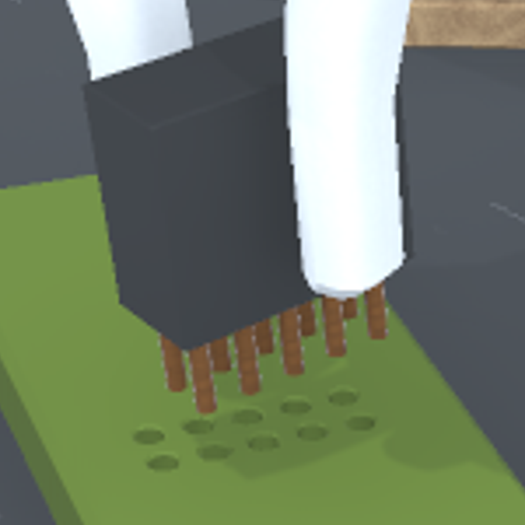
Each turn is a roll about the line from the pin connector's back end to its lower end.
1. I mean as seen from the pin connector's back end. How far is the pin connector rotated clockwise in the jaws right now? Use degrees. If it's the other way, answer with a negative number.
+20

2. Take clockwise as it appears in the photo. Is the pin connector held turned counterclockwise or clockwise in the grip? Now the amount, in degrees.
20° clockwise

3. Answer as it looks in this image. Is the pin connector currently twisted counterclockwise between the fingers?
No

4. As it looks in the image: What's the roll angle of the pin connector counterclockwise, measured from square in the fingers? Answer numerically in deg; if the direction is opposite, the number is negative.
-20
